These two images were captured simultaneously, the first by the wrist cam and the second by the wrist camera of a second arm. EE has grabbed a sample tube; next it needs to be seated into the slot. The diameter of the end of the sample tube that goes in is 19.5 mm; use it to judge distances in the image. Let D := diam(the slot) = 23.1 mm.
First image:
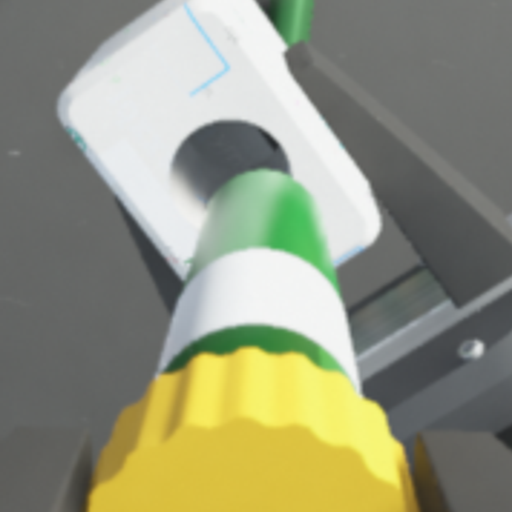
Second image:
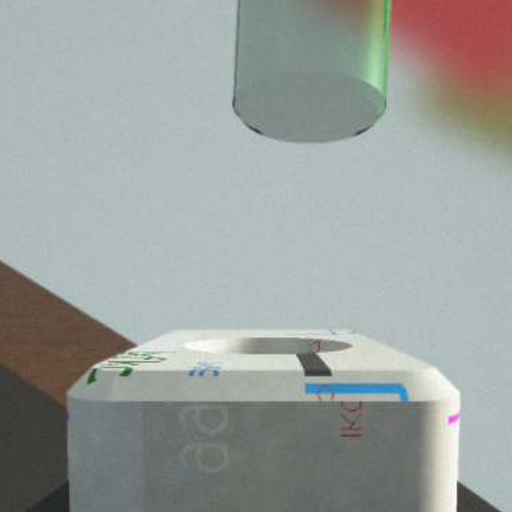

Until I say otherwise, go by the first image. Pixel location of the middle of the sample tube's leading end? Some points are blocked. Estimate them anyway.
(263, 229)
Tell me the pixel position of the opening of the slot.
(230, 178)
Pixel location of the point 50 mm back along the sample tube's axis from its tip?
(259, 332)
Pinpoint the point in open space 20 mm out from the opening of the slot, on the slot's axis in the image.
(227, 212)
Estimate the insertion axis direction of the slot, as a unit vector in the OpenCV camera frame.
[0.01, -0.26, 0.97]
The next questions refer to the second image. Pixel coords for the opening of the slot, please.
(268, 344)
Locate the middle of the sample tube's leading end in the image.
(308, 117)
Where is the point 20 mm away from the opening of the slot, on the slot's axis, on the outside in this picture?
(268, 197)
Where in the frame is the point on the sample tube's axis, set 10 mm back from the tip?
(311, 40)
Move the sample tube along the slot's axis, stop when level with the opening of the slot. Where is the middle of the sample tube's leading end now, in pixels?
(306, 346)
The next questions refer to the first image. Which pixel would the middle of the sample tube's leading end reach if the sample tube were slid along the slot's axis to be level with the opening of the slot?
(262, 176)
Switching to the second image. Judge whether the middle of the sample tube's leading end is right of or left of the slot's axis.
right
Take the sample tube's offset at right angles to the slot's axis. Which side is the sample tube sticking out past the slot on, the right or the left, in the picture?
right
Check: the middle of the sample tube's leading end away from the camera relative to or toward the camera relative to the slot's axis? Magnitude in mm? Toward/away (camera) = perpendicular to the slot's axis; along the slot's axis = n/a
toward, 2.9 mm
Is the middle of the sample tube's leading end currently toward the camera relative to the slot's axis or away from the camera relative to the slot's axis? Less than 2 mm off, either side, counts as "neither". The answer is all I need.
toward
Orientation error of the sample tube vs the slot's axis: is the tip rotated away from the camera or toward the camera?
toward
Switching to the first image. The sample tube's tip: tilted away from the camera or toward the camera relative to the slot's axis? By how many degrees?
away, 6°
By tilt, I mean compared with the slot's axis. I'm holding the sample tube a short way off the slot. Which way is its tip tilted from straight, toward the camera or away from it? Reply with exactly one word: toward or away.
away
